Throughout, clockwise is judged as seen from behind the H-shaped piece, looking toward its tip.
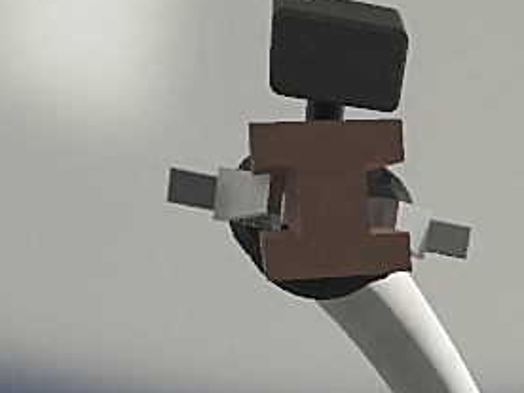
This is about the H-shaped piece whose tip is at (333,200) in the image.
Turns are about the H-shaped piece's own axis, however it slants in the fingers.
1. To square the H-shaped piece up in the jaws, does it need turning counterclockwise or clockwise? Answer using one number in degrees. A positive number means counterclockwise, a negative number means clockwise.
13.6
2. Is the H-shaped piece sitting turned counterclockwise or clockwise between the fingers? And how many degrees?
clockwise, 13.6°
